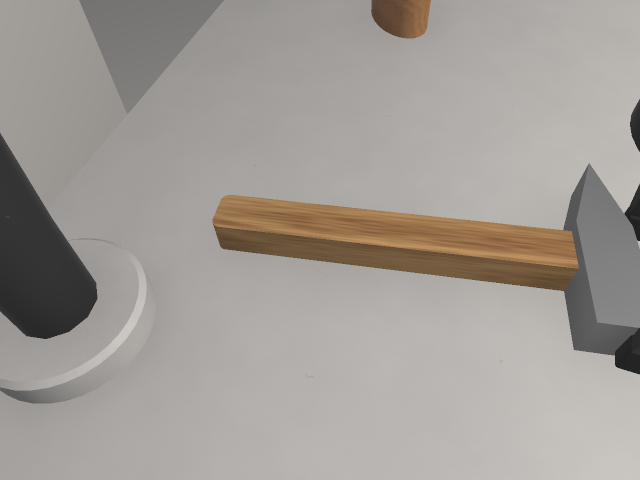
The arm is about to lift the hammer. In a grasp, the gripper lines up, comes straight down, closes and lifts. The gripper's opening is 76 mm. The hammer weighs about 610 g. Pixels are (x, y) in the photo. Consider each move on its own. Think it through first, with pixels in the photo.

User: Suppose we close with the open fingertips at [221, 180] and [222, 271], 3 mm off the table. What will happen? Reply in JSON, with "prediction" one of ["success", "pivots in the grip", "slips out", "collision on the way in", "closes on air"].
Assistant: Way in: clear.
The fingers overlap it by 19 mm from their tips.
They meet a corner or a slope.
That's too steep for friction to hold.
Answer: {"prediction": "slips out"}

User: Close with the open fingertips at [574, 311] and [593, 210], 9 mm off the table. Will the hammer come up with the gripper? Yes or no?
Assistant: Way in: a finger hits the hammer at [600, 311].
Answer: No
